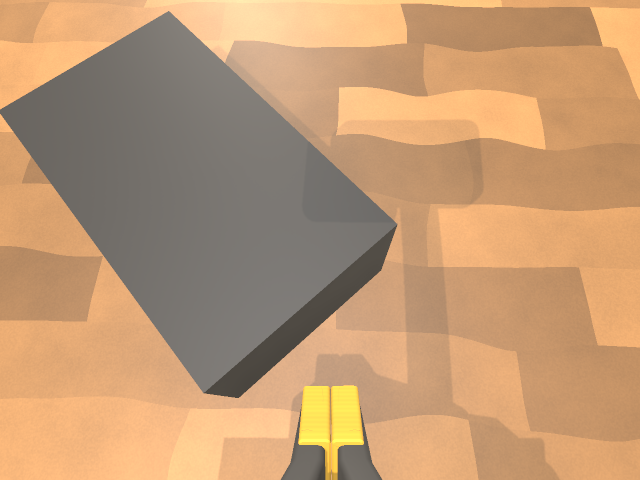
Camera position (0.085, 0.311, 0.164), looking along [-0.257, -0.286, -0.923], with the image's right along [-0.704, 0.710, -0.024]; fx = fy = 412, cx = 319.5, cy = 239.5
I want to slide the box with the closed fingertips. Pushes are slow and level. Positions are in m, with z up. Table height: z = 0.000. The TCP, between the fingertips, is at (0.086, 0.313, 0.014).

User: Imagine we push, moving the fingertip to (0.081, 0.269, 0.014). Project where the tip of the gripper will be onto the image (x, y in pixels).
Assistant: (256, 316)

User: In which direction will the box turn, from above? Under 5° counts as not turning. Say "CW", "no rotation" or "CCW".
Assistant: no rotation

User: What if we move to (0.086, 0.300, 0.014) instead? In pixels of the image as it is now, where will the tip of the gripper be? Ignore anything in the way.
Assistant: (303, 390)

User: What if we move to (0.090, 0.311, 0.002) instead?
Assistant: (319, 423)

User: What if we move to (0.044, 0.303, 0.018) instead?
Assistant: (393, 306)

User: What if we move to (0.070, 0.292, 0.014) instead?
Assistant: (320, 340)

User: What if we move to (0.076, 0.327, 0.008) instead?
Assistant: (380, 426)

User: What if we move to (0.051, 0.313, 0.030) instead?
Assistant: (408, 334)
